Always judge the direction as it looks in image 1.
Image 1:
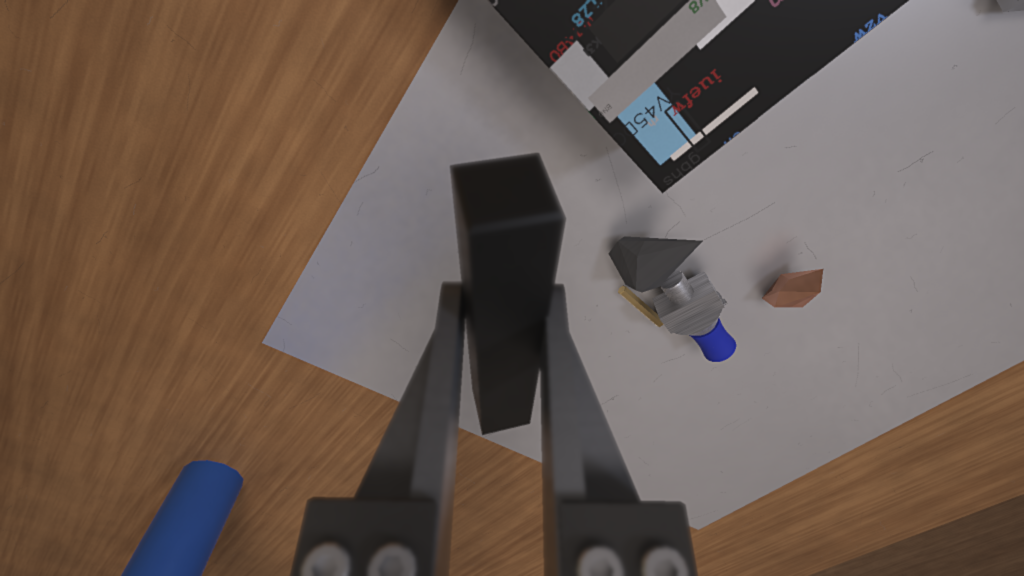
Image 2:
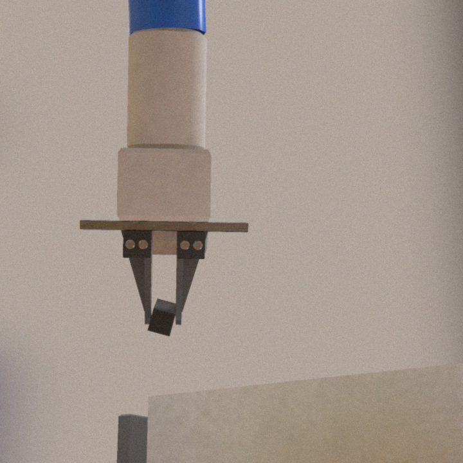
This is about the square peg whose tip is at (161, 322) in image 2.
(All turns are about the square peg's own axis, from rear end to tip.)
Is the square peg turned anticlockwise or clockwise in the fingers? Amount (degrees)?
Anticlockwise, 14°
